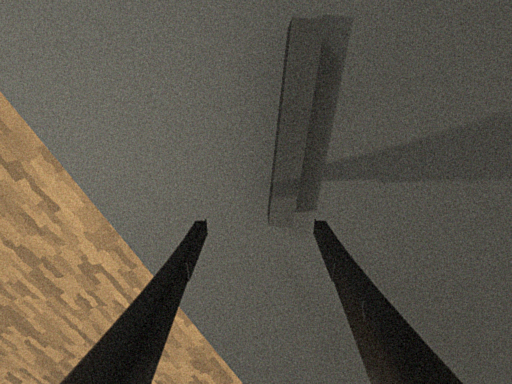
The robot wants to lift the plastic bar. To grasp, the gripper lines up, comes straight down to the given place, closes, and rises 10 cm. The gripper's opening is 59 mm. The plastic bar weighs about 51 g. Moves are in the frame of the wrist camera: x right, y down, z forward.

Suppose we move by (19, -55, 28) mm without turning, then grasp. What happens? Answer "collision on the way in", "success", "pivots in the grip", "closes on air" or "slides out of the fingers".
success

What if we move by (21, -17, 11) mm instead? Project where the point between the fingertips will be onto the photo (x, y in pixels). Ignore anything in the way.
(294, 194)

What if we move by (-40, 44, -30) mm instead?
(167, 339)
